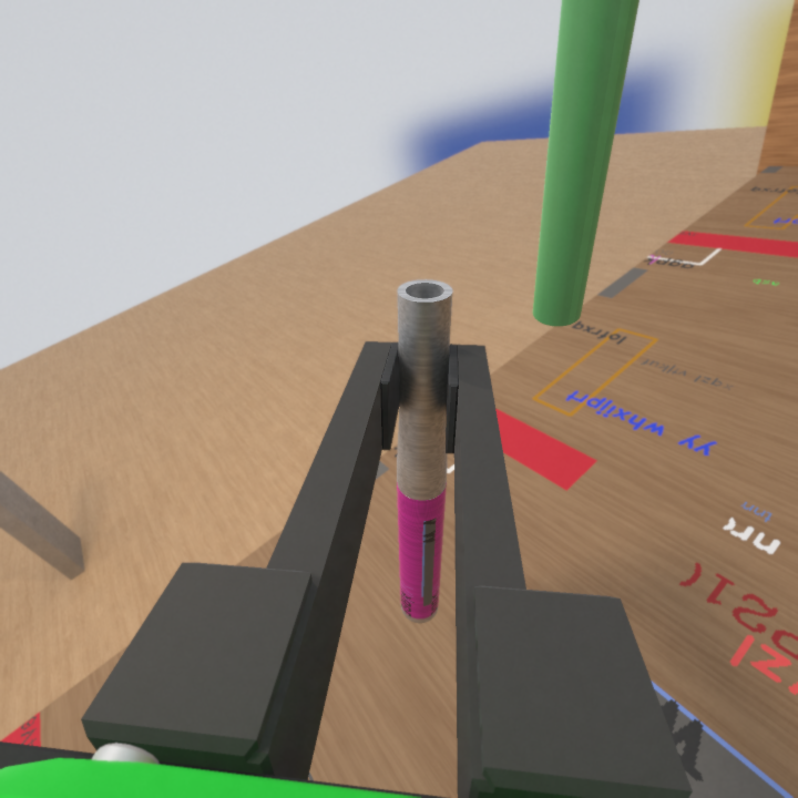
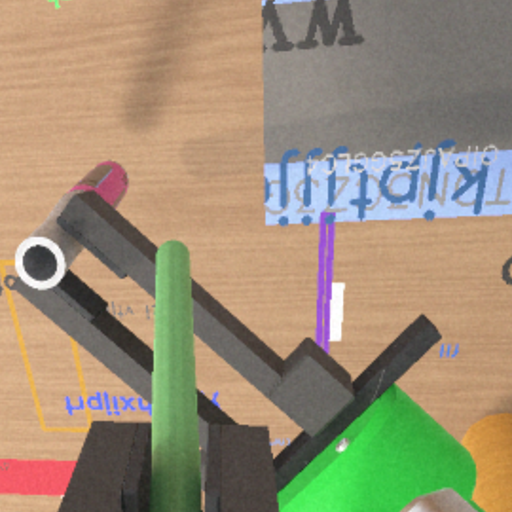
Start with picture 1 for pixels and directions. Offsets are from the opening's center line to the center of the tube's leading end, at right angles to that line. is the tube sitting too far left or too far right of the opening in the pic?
too far right
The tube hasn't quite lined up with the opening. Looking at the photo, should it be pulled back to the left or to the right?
It should be pulled back to the left.
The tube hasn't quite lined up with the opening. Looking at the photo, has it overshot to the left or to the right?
It has overshot to the right.
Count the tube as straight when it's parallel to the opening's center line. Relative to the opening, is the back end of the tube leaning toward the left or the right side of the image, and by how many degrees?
Toward the left side, 5 degrees
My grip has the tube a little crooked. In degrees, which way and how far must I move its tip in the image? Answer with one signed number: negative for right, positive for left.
5°
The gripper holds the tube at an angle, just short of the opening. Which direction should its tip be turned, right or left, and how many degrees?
Left, 5 degrees
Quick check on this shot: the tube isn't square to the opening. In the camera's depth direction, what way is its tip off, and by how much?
Away from the camera, 10°
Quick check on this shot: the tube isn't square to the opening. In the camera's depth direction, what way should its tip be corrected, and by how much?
Toward the camera, 10°
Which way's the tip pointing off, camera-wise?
Away from the camera.
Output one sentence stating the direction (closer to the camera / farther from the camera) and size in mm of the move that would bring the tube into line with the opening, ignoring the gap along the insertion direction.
Move it 25.4 mm farther from the camera.
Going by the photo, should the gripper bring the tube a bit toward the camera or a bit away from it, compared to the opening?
A bit away from the camera, 25.4 mm.
